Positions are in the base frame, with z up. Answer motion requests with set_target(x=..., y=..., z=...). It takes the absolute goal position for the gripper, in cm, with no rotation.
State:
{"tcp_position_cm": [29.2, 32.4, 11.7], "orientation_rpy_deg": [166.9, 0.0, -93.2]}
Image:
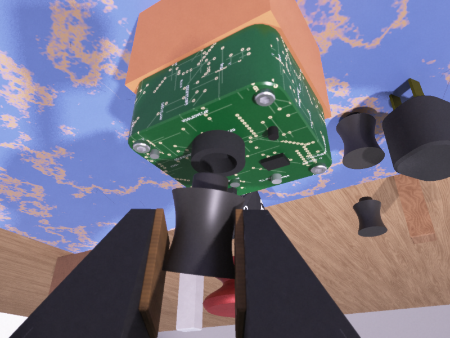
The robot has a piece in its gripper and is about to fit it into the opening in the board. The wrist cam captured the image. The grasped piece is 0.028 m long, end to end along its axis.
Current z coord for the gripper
11.7 cm
